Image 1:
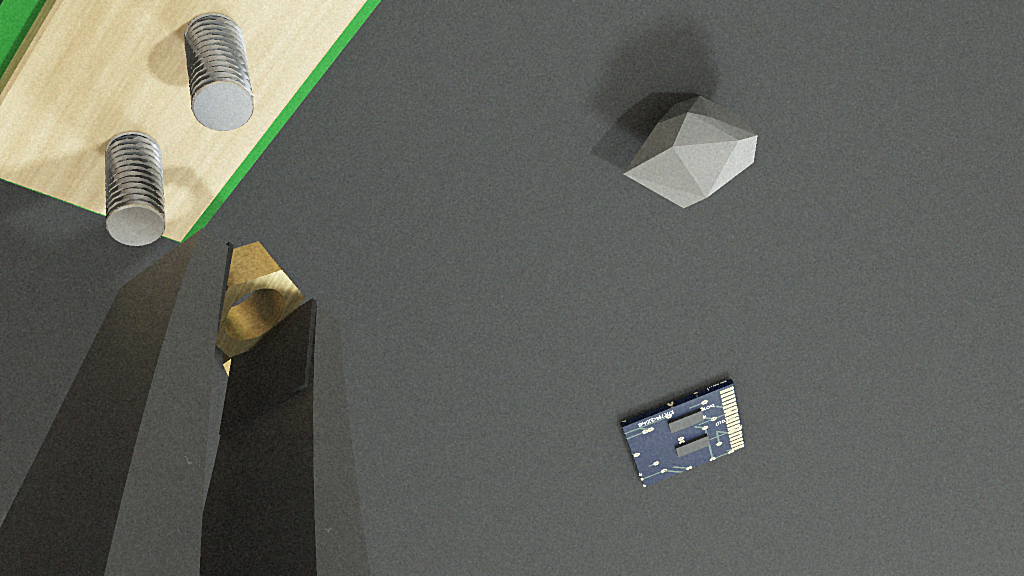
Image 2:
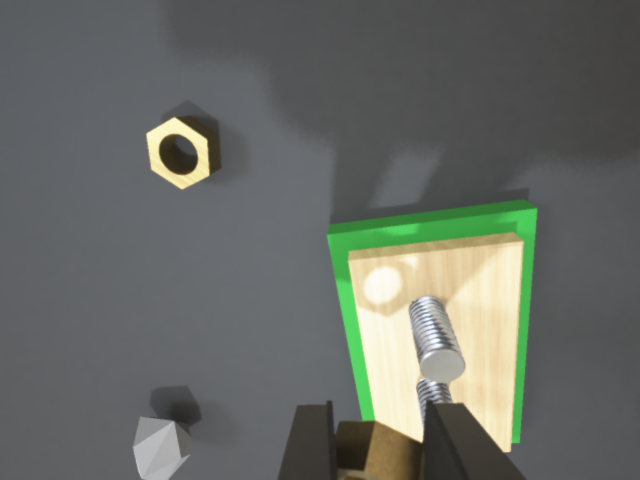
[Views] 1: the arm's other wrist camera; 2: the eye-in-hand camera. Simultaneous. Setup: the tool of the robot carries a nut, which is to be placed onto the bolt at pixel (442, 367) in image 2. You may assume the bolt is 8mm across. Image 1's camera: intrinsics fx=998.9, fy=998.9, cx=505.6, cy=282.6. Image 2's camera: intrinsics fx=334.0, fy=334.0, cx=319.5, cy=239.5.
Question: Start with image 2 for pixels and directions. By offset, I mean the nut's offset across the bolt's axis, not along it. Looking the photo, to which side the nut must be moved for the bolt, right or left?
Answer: Right

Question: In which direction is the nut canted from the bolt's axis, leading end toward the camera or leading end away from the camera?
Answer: Toward

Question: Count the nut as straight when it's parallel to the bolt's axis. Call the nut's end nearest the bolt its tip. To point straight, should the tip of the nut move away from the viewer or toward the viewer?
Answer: away

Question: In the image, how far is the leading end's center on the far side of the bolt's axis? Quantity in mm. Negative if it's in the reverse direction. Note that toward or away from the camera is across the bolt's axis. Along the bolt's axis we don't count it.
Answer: 3.9

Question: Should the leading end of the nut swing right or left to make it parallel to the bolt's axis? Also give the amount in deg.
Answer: Left, 17 degrees

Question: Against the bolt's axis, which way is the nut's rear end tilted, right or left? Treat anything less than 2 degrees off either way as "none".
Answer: Left
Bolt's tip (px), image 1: x=136, y=226
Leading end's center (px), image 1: x=232, y=283
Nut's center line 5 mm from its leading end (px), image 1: x=249, y=306
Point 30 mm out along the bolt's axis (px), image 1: x=142, y=398
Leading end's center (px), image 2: x=382, y=440
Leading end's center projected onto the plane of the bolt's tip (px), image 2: x=379, y=388
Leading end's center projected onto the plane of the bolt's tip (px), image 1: x=226, y=233

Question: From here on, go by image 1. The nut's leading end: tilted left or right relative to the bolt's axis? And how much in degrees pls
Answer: Left, 21 degrees

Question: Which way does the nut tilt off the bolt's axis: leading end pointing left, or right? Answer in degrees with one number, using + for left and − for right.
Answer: 21
